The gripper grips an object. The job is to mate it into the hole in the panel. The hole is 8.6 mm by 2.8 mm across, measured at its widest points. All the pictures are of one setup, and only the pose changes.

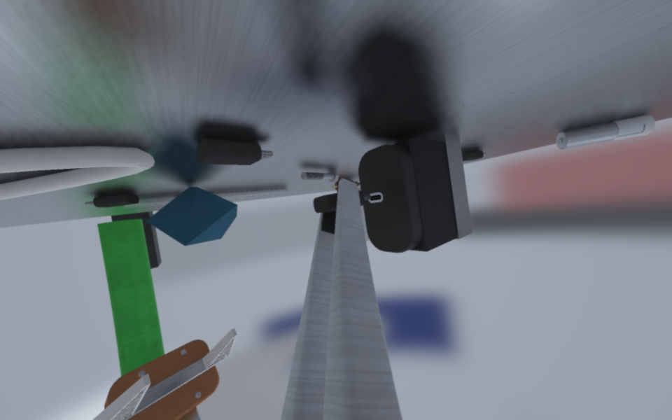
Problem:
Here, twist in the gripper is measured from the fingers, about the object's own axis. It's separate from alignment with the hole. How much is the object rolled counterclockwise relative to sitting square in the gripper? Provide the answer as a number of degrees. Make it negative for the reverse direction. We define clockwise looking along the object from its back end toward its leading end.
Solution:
-26
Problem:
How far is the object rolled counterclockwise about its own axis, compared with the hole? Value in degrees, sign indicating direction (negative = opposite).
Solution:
+3
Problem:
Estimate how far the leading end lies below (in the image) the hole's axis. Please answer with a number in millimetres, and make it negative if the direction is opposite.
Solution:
-1
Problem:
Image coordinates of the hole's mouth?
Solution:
[375, 197]
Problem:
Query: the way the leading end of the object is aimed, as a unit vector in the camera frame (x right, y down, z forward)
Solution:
[0.79, -0.14, 0.59]
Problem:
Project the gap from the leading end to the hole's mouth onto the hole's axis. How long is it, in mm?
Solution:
9 mm

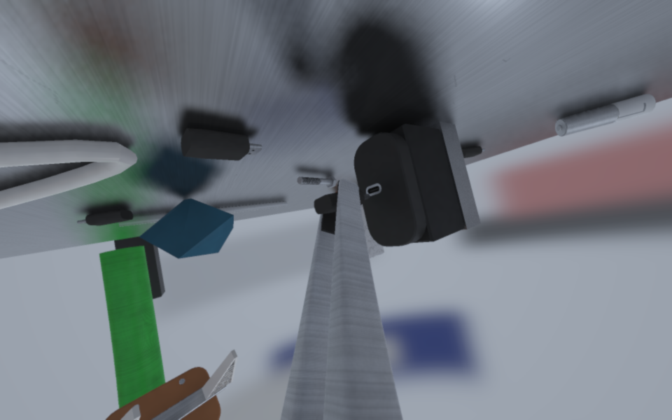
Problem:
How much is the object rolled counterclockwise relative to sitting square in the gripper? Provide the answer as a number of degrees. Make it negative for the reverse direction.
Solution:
-19
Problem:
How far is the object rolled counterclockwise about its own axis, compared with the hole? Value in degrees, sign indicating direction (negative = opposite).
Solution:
+3
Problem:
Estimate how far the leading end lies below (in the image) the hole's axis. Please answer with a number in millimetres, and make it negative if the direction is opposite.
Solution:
+3
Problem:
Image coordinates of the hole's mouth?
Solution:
[373, 189]
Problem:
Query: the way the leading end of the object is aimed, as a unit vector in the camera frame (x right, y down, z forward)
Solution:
[0.75, -0.15, 0.65]
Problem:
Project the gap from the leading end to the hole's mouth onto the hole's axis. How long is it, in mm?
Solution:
4 mm

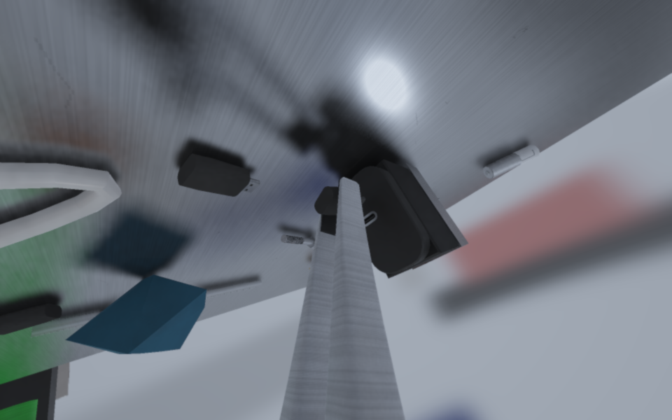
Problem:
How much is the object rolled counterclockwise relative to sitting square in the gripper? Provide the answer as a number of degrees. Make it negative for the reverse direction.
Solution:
+16
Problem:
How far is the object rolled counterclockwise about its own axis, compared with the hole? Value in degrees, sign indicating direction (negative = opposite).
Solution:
+15
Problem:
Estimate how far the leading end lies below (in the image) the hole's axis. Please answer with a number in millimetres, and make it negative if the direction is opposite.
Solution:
-8
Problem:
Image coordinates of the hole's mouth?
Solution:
[368, 219]
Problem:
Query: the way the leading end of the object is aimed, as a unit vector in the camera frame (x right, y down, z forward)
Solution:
[0.67, 0.03, 0.74]
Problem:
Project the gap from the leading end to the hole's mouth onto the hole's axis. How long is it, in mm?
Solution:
4 mm

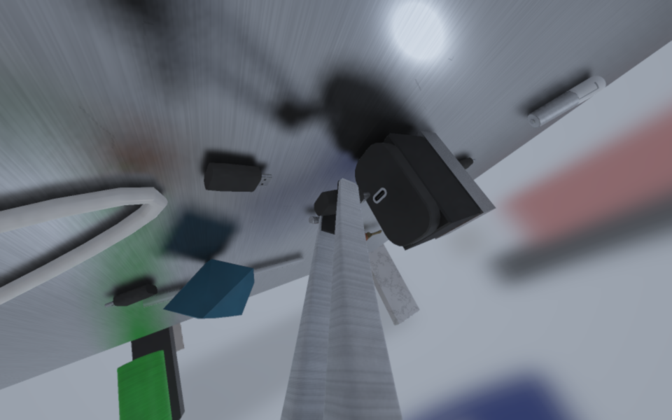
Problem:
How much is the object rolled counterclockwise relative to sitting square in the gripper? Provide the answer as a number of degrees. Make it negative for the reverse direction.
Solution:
0
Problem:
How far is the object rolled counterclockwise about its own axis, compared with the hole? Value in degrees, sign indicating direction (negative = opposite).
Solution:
0
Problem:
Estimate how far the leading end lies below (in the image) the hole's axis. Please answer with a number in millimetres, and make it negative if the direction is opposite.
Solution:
0
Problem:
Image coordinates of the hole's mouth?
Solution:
[379, 195]
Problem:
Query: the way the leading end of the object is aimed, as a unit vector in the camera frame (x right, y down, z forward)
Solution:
[0.79, -0.14, 0.59]
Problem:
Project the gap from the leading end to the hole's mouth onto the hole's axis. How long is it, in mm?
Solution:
11 mm

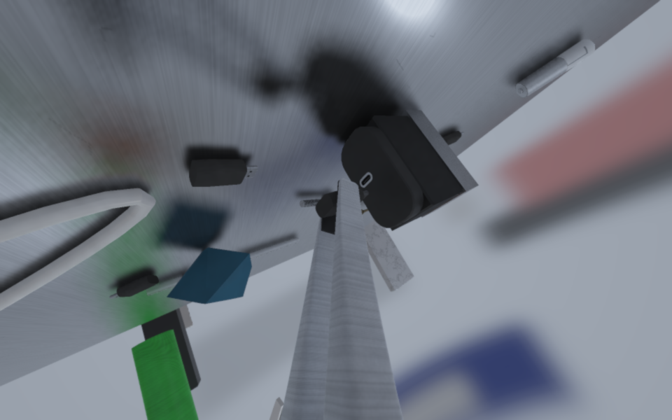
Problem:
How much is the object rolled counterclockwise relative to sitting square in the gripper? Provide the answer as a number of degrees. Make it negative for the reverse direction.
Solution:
-2
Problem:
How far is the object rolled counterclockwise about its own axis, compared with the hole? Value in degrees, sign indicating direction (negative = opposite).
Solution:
+2
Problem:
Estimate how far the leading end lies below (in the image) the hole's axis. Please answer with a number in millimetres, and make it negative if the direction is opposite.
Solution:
+8
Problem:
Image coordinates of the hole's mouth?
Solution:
[365, 180]
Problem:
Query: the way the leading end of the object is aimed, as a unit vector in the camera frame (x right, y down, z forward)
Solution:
[0.72, -0.21, 0.66]
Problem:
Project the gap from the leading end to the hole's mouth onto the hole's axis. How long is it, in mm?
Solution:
8 mm

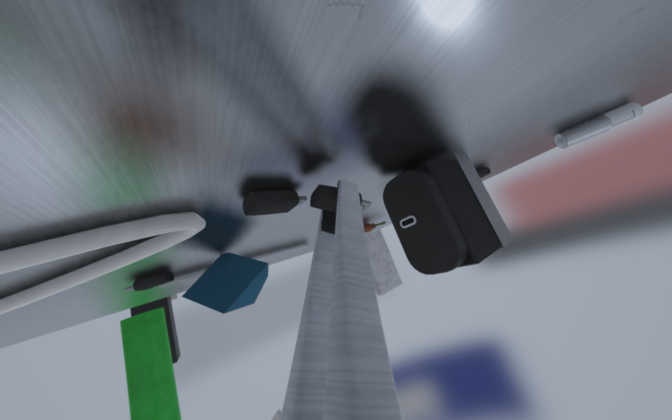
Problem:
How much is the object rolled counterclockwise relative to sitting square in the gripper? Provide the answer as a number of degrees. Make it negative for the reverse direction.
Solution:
-8
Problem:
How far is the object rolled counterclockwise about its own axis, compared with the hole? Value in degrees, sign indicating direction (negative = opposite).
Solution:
+2
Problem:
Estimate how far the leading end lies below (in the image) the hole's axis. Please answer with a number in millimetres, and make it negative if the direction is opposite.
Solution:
-13
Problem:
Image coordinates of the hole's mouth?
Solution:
[407, 222]
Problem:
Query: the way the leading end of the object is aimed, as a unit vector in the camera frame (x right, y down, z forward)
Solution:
[0.90, 0.16, 0.41]
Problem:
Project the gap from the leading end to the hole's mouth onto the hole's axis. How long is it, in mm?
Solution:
25 mm
